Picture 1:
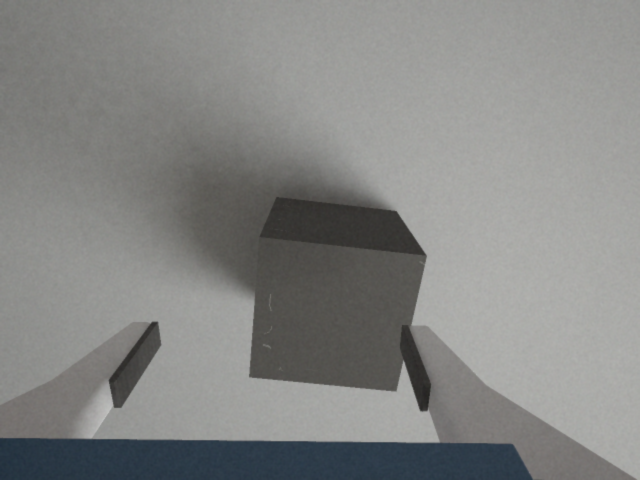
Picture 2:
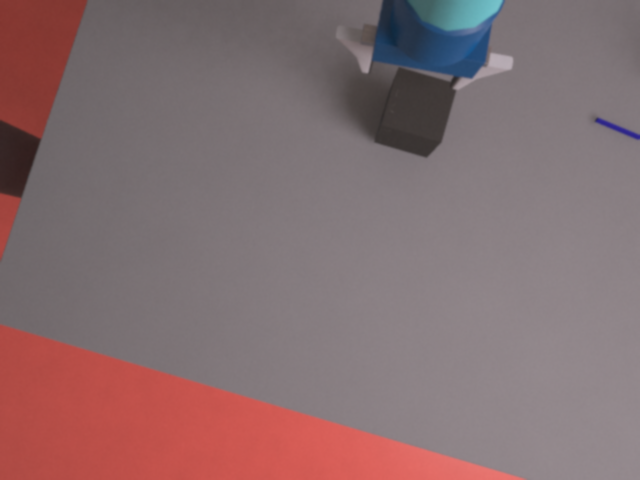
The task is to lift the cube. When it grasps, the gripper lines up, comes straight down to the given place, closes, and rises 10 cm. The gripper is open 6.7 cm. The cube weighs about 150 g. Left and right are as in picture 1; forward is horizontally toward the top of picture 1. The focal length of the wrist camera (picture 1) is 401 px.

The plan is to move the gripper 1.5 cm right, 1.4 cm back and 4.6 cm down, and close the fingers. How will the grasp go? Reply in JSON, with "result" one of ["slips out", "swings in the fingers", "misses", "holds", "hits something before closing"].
{"result": "holds"}
